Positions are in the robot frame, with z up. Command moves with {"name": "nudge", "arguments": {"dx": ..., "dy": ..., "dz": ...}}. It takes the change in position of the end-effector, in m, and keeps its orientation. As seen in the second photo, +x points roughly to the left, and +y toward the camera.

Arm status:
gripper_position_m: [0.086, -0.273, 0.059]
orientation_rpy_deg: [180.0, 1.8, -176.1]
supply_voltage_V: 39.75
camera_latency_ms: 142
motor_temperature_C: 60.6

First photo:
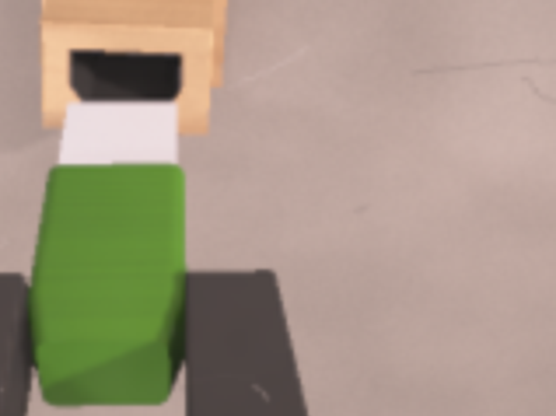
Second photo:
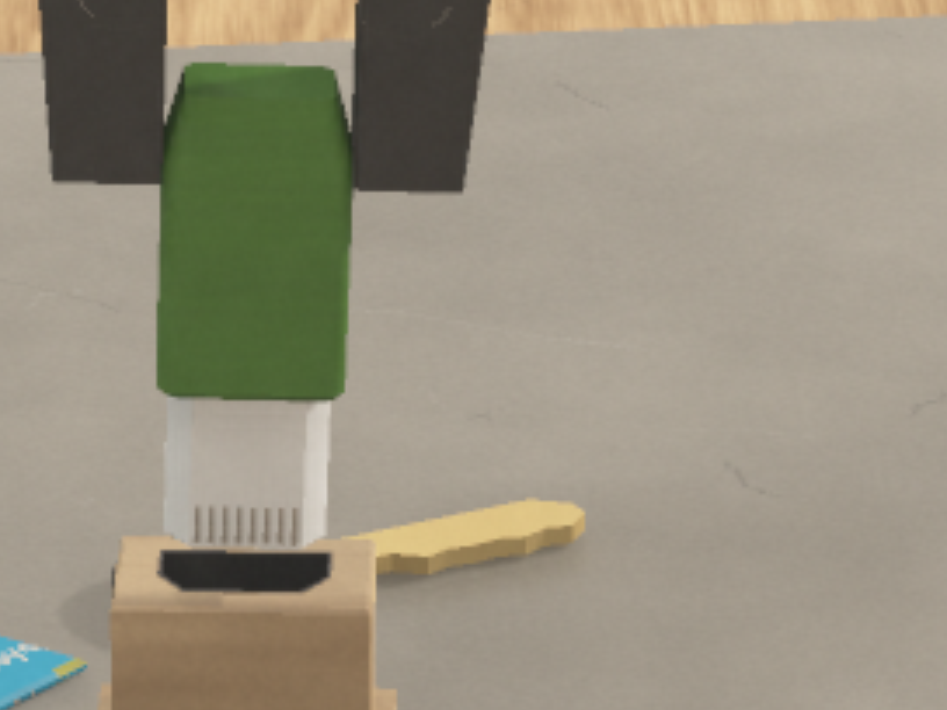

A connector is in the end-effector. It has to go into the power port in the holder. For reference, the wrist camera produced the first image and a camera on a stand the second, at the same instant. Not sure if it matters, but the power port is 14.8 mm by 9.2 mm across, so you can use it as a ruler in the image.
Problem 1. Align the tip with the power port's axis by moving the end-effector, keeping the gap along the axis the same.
{"name": "nudge", "arguments": {"dx": 0.000, "dy": -0.004, "dz": 0.000}}
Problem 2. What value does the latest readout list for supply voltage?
39.75 V
